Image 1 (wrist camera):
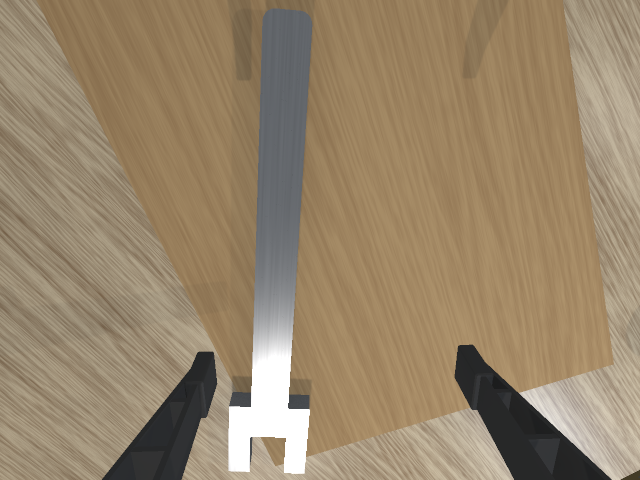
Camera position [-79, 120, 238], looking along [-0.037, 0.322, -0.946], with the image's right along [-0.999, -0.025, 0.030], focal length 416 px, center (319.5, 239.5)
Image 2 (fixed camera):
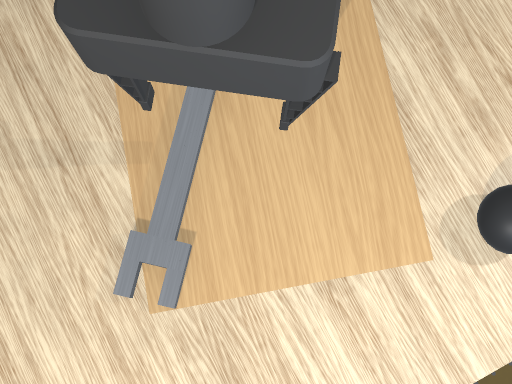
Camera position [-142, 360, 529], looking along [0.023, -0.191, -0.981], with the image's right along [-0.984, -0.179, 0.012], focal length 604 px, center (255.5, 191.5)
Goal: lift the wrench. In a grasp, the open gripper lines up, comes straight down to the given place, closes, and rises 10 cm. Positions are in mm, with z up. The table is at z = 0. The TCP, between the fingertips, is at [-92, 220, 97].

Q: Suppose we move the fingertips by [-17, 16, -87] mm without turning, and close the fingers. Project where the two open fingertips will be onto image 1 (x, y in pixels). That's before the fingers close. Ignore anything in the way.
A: [274, 302] and [430, 298]

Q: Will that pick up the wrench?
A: No
